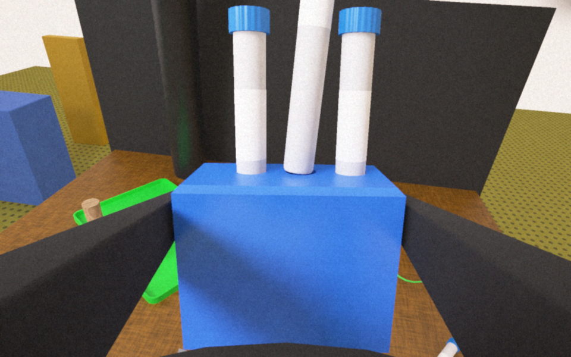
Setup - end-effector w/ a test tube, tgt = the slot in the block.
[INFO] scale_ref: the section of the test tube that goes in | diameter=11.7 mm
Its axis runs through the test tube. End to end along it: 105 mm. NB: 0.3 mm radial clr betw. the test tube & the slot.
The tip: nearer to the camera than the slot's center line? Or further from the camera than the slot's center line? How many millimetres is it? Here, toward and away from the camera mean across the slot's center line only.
2 mm nearer
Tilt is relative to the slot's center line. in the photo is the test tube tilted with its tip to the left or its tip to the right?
left
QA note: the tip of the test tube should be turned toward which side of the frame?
Right
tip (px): (298, 170)
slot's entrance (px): (300, 171)
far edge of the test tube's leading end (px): (298, 168)
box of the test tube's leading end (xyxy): [284, 167, 311, 173]
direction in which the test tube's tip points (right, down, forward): [-0.10, 0.97, 0.22]
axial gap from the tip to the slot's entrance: 1 mm
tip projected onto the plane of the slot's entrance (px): (298, 172)
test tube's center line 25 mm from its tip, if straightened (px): (299, 105)
